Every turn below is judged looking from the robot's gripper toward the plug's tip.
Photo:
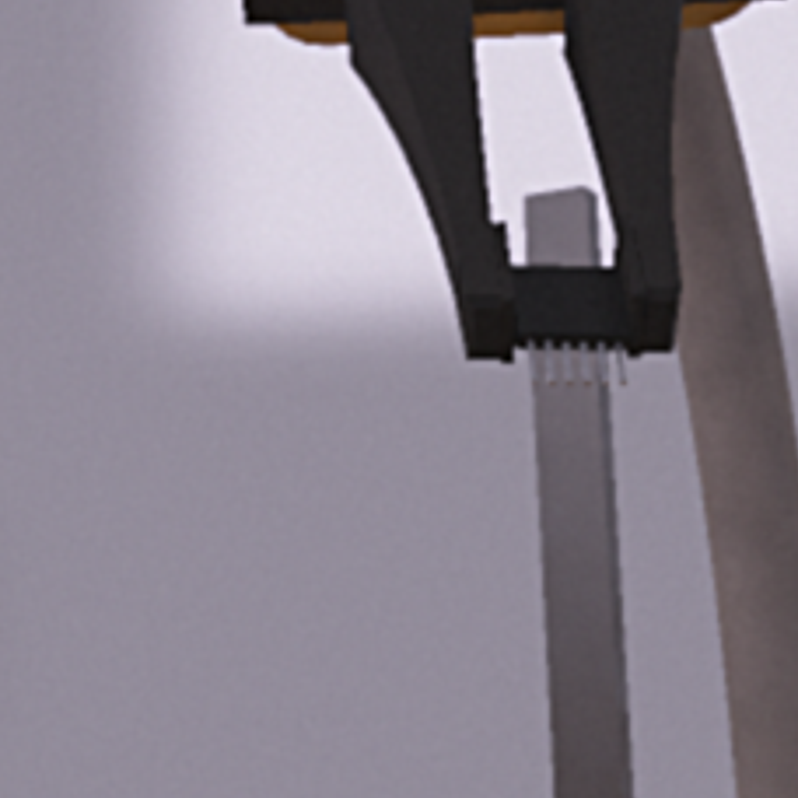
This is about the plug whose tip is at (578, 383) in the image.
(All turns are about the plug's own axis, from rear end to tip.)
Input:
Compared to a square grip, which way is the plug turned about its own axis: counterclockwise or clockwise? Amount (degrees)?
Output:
counterclockwise, 5.1 degrees
